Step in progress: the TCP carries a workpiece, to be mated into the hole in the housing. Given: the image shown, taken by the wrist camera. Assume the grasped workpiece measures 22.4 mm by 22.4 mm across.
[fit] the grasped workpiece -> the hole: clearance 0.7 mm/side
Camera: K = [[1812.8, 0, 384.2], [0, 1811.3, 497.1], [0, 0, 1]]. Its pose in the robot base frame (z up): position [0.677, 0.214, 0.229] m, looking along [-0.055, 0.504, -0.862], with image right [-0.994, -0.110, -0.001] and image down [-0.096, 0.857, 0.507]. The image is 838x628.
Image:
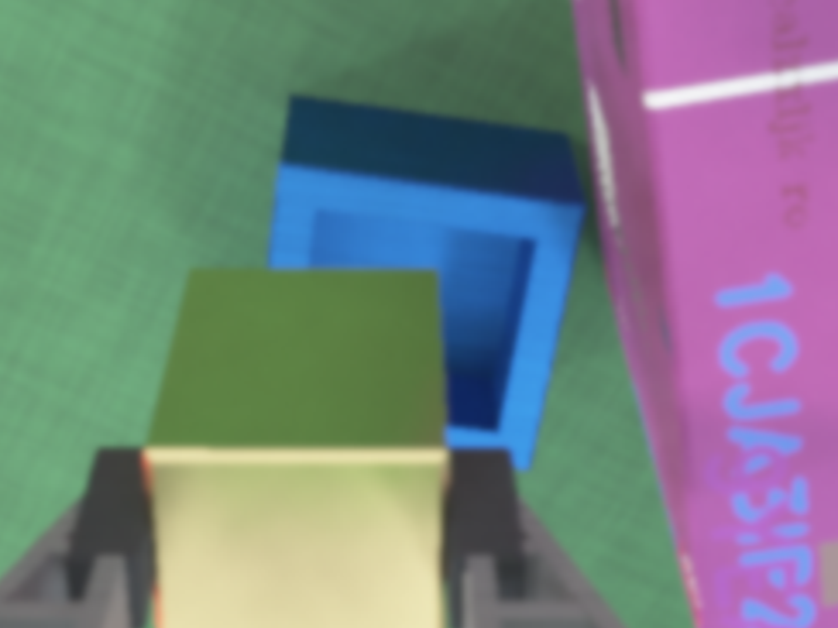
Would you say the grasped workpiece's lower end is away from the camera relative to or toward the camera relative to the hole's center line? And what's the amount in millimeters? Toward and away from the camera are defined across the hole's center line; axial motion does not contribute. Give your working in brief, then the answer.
Tip at (316, 375), hole at (410, 325)
Gap along the axis ≈ 27.4 mm
Pushed straight in, it lands at (325, 260)
Its miss has a component of 62.6 px toward the camera
Scale that way ≈ 8.55 px/mm
Offset = 62.6 / 8.55 = 7.3 mm
=> Toward, 7.3 mm
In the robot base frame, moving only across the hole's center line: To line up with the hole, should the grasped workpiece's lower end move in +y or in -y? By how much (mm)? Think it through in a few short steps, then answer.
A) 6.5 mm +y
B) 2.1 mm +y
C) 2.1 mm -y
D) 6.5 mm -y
Move right ≈ 9.3 mm, along [-1.00, -0.09, 0.00]
Move away from the camera ≈ 7.3 mm, along [-0.09, 1.00, 0.00]
y: 9.3 × -0.09 + 7.3 × 1.0 = 6.5 mm
=> A
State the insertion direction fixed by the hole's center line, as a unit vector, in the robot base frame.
[0.00, 0.00, -1.00]
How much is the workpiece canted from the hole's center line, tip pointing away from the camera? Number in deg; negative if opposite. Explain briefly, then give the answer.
Tip at (316, 375)
30 mm back along its center line: (302, 544)
If it were straight, that would be at (303, 545)
The difference has a component of 1.6 px toward the camera
At about 10.72 px/mm, that's 1.6 / 10.72 = 0.1 mm
Its rear end leans asin(0.1 / 30) = 0° that way
=> 0
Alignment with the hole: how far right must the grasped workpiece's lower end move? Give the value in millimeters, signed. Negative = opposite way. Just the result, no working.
9.3
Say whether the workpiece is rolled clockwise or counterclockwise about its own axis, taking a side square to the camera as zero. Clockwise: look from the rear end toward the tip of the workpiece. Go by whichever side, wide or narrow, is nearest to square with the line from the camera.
Counterclockwise
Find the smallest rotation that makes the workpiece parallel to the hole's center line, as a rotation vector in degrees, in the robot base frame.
[0, 0, 0]
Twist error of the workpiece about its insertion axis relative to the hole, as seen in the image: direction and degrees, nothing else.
counterclockwise 8°
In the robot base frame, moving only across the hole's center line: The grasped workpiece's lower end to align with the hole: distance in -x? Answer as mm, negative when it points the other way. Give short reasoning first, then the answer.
Move right ≈ 9.3 mm, along [-1.00, -0.09, 0.00]
Move away from the camera ≈ 7.3 mm, along [-0.09, 1.00, 0.00]
x: 9.3 × -1.0 + 7.3 × -0.09 = -10.0 mm
=> 10.0
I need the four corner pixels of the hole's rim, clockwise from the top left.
(315, 208), (538, 238), (499, 434), (289, 407)
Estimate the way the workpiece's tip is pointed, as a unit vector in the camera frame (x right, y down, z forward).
[0.00, -0.50, 0.86]
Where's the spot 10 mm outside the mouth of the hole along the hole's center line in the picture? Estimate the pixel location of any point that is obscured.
(411, 366)
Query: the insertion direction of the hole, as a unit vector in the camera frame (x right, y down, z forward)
[0.00, -0.51, 0.86]
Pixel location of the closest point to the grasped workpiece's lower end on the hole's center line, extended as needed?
(413, 446)
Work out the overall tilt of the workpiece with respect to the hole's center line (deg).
0 degrees
